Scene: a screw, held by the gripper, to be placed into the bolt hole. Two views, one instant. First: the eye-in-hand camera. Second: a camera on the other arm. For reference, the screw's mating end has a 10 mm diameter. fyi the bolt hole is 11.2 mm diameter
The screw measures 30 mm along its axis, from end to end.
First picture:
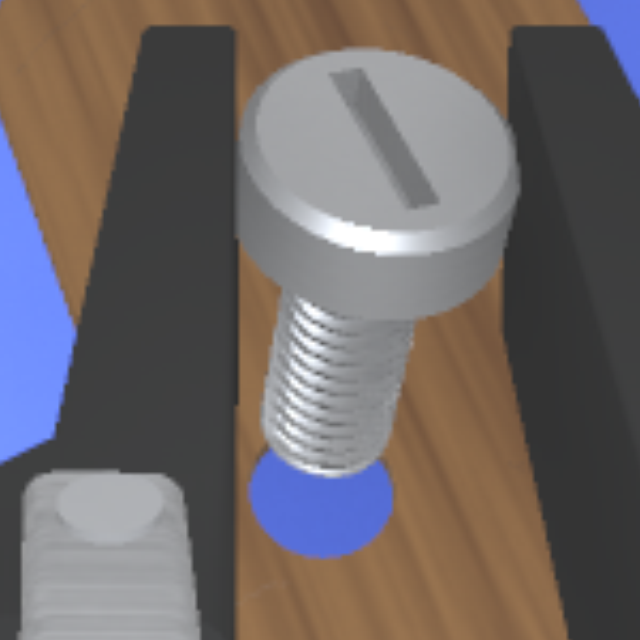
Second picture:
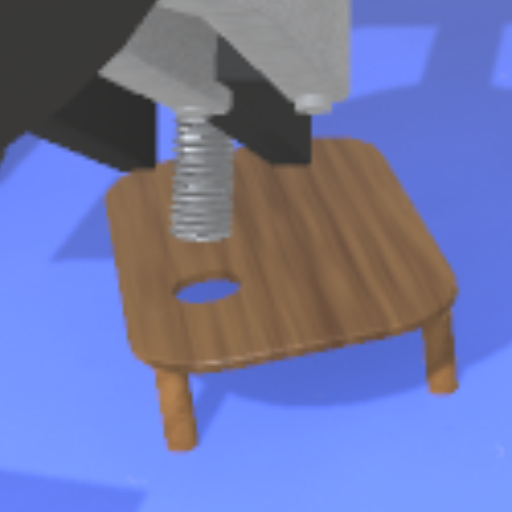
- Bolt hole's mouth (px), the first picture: (321, 487)
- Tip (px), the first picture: (324, 425)
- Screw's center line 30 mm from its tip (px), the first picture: (382, 138)
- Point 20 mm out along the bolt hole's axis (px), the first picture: (327, 364)
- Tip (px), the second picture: (200, 234)
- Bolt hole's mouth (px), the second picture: (207, 286)
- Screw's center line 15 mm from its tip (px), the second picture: (204, 144)
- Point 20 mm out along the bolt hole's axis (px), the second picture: (190, 175)
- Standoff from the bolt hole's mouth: 9.2 mm
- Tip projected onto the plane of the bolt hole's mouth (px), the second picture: (208, 284)
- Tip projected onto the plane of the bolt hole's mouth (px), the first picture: (321, 479)
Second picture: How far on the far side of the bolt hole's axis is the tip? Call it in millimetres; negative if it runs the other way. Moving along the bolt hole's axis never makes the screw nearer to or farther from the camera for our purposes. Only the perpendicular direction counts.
0.6
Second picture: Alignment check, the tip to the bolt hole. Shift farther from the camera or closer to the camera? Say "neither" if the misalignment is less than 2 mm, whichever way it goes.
neither
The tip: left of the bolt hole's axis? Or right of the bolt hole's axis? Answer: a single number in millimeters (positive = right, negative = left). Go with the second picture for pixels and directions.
0.2
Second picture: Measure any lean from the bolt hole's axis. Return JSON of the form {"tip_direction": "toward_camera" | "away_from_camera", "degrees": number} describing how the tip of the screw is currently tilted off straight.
{"tip_direction": "toward_camera", "degrees": 10}
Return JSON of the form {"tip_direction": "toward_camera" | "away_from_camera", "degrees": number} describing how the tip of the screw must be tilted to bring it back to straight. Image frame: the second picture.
{"tip_direction": "away_from_camera", "degrees": 10}
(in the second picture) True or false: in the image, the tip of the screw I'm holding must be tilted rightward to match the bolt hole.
True
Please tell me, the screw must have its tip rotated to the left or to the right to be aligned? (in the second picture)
To the right.
